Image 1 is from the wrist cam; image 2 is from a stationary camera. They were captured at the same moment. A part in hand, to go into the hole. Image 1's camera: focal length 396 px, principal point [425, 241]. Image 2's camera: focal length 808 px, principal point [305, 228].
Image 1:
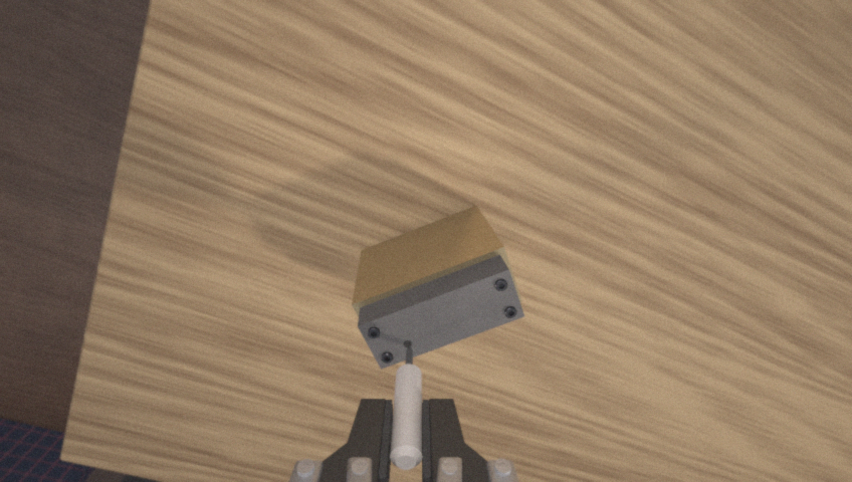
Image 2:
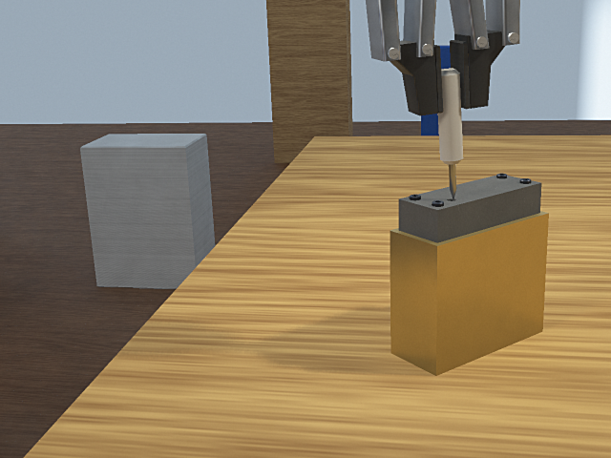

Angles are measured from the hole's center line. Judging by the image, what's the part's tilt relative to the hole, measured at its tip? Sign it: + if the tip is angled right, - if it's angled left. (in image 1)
4°
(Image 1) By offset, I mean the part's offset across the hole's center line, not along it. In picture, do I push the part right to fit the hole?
No
